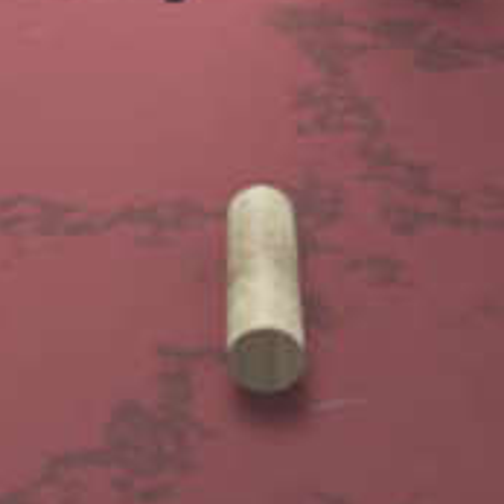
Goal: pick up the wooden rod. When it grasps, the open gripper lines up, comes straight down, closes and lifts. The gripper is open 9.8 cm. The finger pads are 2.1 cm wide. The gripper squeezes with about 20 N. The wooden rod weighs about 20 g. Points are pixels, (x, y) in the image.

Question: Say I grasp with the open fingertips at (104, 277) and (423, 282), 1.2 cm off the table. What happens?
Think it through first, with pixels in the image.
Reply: Way in: clear.
The fingers overlap it by 1.0 cm from their tips.
Width at the pads: 2.2 cm
Once gripped, the pads press on it about 5° from head-on.
Weight: about 20 g
Center of mass: (263, 281), 0.0 cm horizontally from the middle of where it's gripped
The pads can hold that.
Answer: It's held firmly, and lifts cleanly.
